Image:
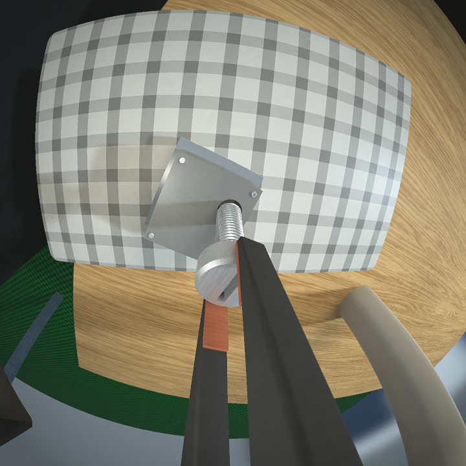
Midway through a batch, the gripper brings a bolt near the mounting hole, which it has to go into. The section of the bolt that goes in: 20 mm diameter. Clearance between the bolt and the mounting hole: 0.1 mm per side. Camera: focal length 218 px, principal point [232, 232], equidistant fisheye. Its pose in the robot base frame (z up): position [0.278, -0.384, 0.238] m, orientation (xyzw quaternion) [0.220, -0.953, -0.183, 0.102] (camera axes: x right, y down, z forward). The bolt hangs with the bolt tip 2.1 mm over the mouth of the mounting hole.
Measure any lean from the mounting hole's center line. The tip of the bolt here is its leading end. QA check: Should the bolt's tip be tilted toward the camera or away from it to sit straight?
The tip should be tilted 10° away from the camera.

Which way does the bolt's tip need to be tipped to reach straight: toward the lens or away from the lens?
Away from the lens, by 10°.

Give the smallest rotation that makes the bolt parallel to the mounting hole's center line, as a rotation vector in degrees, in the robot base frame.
[12, 1, 0]

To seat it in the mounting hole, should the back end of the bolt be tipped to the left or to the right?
right

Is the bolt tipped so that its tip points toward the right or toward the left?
Its tip points toward the right.

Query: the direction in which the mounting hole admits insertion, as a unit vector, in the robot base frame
[0.00, 0.00, -1.00]

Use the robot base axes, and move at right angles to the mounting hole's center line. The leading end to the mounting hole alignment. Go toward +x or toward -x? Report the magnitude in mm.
0 mm
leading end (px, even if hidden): [229, 213]
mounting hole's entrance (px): [229, 211]
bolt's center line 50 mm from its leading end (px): [230, 253]
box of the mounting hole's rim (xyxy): [217, 199, 242, 223]
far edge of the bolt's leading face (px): [232, 222]
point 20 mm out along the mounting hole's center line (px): [232, 219]
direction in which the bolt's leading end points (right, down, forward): [-0.03, -0.57, 0.82]
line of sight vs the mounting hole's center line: 18°
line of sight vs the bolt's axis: 29°
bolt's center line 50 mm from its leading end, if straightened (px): [237, 239]
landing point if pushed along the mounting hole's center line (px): [229, 212]
